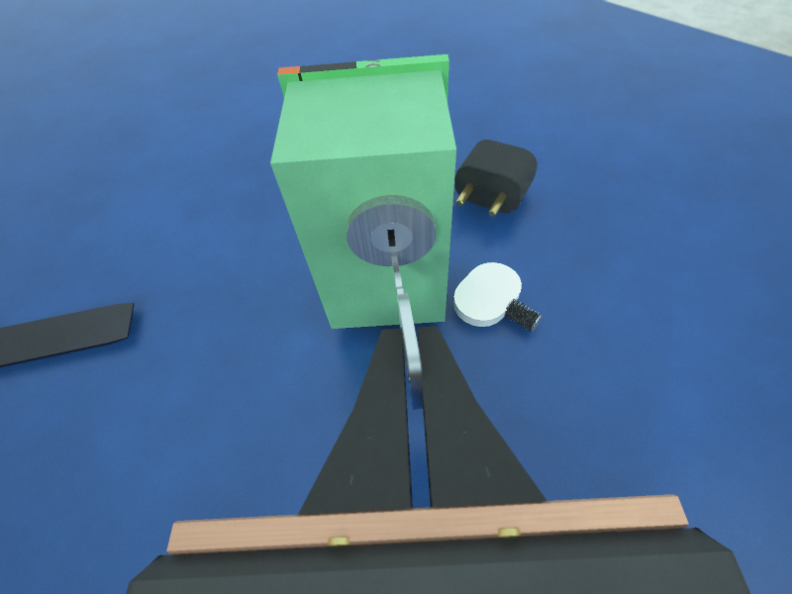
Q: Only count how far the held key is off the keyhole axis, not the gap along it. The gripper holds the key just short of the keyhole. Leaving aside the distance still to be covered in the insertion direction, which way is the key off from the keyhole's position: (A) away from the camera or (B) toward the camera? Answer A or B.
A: A
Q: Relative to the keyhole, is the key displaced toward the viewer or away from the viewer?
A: Away from the viewer
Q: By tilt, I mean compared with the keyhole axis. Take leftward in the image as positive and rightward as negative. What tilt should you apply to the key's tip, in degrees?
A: -5°
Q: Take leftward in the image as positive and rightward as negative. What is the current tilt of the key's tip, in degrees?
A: 5°
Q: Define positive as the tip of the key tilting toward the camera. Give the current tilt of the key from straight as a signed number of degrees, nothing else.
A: -6
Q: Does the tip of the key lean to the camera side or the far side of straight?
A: It leans to the far side, by 6°.
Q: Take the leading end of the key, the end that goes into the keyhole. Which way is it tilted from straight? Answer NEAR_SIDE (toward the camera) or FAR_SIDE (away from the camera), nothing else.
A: FAR_SIDE
